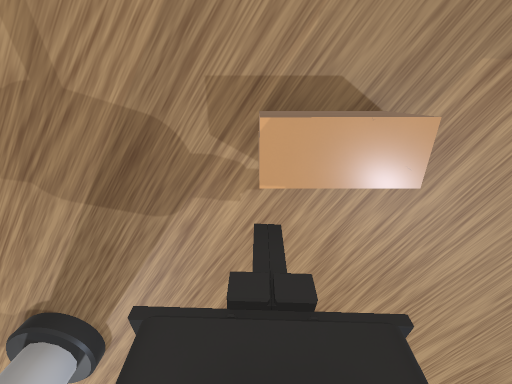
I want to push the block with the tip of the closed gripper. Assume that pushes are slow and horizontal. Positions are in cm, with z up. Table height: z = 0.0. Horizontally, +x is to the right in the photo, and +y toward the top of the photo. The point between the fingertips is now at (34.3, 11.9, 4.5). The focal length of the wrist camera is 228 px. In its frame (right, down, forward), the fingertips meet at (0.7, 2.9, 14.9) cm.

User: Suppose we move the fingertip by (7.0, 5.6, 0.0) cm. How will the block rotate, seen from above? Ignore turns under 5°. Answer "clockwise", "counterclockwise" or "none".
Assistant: counterclockwise

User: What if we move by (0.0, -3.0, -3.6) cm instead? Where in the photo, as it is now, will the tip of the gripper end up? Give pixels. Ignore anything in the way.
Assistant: (264, 242)

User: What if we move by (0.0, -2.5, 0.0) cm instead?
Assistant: (265, 266)
